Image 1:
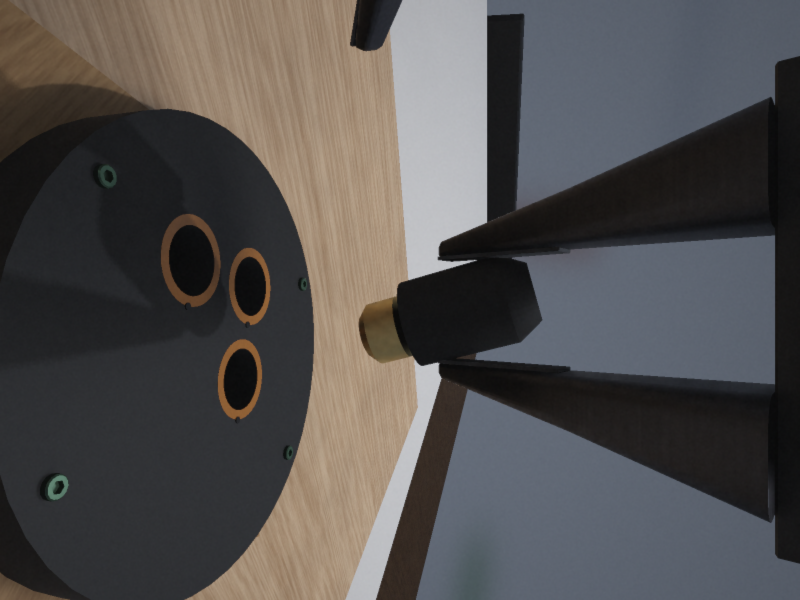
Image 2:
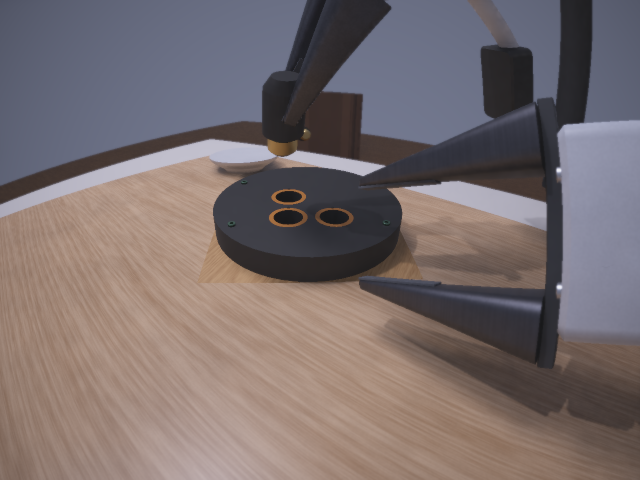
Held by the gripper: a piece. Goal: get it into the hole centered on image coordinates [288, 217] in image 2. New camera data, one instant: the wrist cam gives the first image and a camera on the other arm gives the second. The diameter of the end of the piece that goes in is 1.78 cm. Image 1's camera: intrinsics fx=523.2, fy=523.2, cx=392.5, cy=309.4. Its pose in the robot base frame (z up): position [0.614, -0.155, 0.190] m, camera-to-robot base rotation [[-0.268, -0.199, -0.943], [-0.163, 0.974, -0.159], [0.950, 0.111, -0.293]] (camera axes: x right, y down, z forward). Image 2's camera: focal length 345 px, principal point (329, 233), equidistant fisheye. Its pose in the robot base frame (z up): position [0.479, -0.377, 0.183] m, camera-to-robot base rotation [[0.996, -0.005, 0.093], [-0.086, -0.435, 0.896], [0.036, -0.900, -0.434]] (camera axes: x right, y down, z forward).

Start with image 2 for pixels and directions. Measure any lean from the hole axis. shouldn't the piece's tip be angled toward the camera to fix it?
yes
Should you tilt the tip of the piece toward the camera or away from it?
toward
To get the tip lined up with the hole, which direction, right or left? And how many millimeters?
Right, 3.2 mm
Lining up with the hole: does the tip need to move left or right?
Right
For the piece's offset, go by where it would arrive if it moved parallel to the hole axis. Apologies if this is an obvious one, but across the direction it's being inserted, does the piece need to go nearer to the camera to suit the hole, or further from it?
nearer
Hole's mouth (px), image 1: (250, 286)
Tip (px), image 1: (367, 335)
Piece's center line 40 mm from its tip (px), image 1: (502, 300)
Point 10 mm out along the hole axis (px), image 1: (280, 286)
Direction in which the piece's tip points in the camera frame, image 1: [-0.93, 0.26, 0.26]
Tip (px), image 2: (282, 151)
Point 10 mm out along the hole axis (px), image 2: (288, 202)
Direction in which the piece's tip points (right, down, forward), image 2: [-0.11, 0.68, 0.72]
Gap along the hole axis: 37.9 mm
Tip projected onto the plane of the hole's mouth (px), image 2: (283, 206)
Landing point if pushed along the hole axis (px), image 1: (252, 334)
